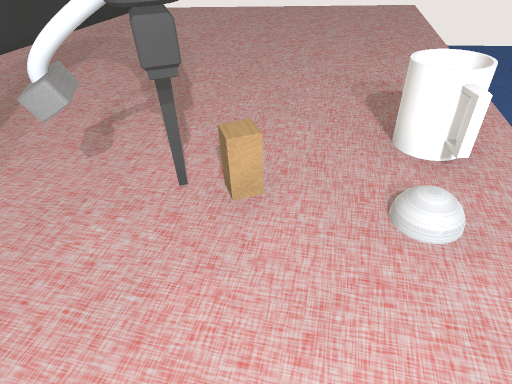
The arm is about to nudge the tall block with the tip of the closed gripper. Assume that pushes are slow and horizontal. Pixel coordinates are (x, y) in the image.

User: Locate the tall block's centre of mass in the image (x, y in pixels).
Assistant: (241, 160)
